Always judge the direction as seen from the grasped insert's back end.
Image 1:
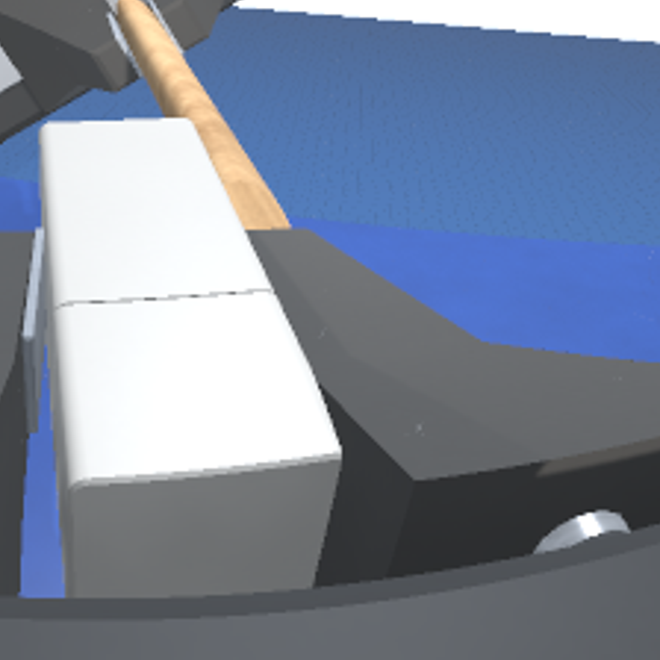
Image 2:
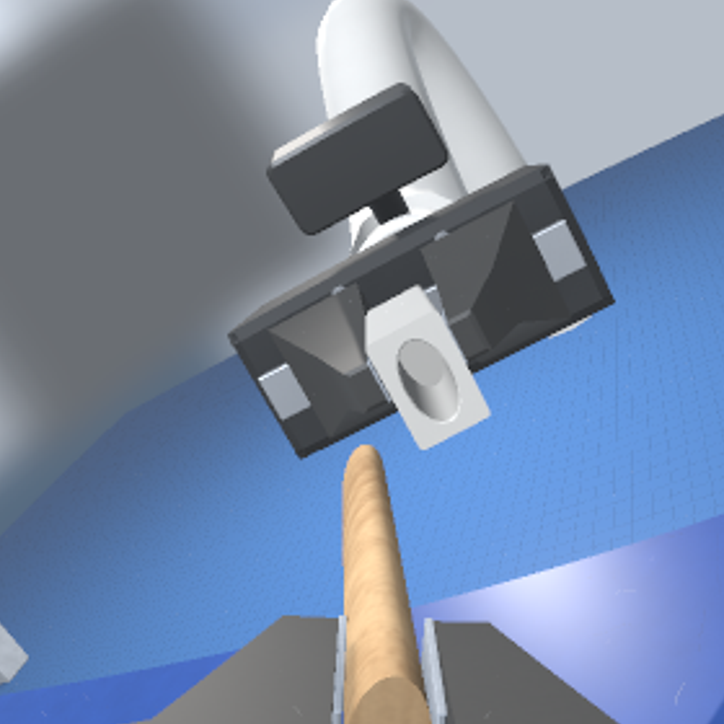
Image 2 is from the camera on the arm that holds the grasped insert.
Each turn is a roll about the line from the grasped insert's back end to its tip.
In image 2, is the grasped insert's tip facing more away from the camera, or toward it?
Away
